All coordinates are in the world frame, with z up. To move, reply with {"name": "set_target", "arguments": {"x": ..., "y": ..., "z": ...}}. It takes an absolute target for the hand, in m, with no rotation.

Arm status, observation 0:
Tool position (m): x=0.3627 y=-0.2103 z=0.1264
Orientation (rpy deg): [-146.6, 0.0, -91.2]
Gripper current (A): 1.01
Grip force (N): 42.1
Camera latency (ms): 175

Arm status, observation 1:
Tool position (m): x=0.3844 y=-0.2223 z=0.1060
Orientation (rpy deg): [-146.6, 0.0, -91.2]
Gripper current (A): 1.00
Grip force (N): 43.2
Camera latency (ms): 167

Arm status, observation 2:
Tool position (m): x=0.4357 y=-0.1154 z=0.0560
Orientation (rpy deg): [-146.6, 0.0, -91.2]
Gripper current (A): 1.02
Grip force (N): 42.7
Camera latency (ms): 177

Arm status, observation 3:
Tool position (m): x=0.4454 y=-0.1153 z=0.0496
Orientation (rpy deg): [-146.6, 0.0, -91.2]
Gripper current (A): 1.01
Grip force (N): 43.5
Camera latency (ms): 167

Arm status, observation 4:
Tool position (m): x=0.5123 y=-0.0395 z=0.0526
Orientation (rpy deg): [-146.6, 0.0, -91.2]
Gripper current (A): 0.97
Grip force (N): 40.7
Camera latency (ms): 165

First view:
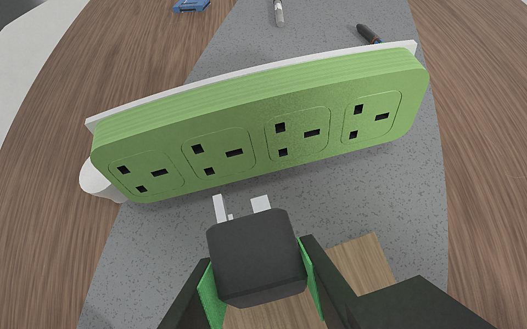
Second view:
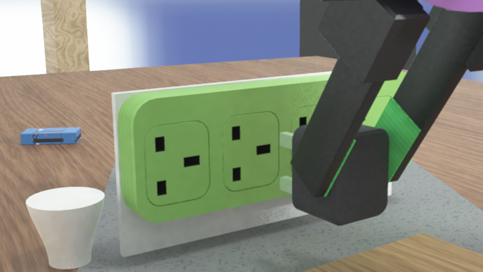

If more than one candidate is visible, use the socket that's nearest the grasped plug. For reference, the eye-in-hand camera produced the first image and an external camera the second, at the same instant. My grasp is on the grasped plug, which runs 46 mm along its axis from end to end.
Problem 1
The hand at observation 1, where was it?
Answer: x=0.3844 y=-0.2223 z=0.1060
